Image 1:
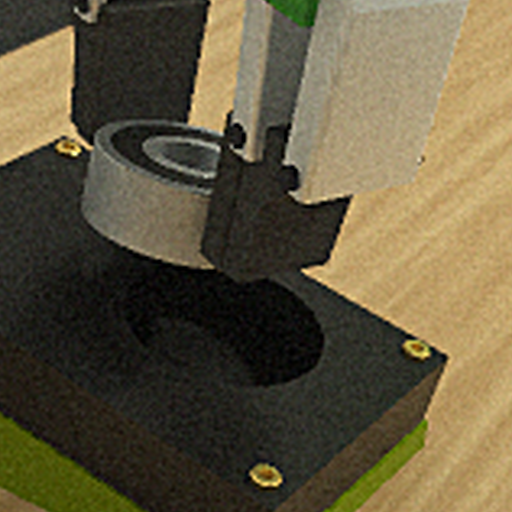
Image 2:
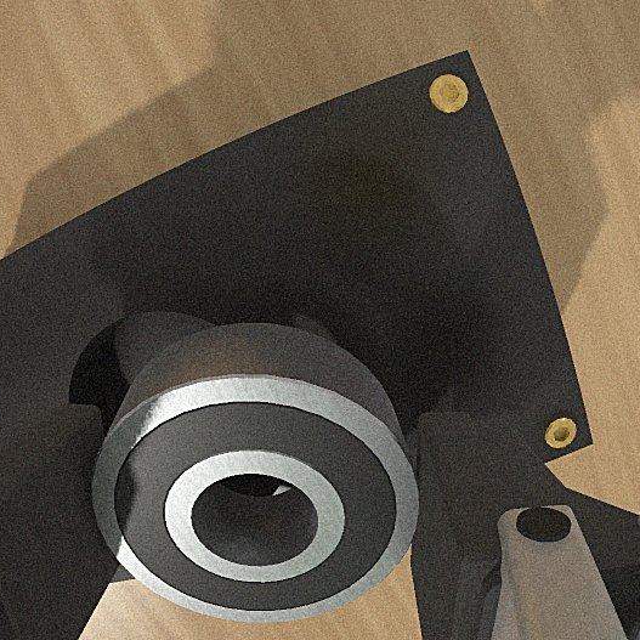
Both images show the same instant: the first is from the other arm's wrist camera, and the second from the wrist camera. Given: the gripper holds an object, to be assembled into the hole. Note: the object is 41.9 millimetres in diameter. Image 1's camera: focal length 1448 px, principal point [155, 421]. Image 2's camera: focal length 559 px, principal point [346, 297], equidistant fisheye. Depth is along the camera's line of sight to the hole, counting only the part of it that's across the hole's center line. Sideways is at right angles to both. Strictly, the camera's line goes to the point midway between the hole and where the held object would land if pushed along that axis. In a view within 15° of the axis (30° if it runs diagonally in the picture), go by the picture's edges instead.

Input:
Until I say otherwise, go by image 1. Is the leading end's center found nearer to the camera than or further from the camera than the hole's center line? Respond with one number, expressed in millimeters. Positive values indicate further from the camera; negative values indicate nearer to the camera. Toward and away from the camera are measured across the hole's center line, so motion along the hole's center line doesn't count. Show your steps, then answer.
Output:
Image 1: leading end at [180, 225], hole at [224, 320]
Image 2: leading end at [257, 455], hole at [173, 428]
Let g be the gap along the axis, d the offset away from image 1's camera, and s the offset to the right in image 1
s ≈ -13.6 mm
In image 1 it looks 16.6 mm out along the axis: 0.82 g + 0.57 d + 0.02 s = 16.6
In image 2 it looks 12.1 mm across the axis (right is positive): 1.0 d - 0.04 s = 12.1
Solving: g = 12.5 mm, d = 11.6 mm
So: 11.6
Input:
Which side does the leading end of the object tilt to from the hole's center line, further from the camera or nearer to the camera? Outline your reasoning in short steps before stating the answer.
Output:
Leading end at [180, 225]
10 mm back along its center line: [191, 179]
If it were straight, that would be at [191, 183]
The difference has a component of 4.8 px further from the camera
At about 2.51 px/mm, that's 4.8 / 2.51 = 1.9 mm
Its tail end leans asin(1.9 / 10) = 11° that way, so its leading end points nearer to the camera
So: Nearer
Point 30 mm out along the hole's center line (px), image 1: [259, 197]
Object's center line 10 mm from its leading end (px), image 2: [255, 498]
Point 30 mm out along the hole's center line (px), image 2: [101, 526]
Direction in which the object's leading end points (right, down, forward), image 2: [-0.11, -0.33, 0.94]
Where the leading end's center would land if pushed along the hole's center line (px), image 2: [271, 419]
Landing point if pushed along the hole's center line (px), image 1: [169, 274]
